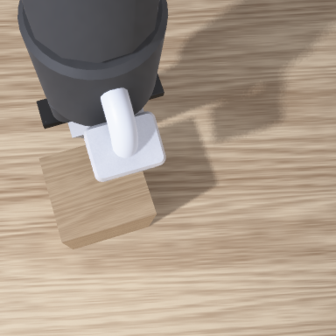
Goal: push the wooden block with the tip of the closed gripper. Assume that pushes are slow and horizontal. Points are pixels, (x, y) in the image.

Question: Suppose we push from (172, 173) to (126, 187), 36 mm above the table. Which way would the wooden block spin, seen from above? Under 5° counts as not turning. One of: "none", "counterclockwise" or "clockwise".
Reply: none
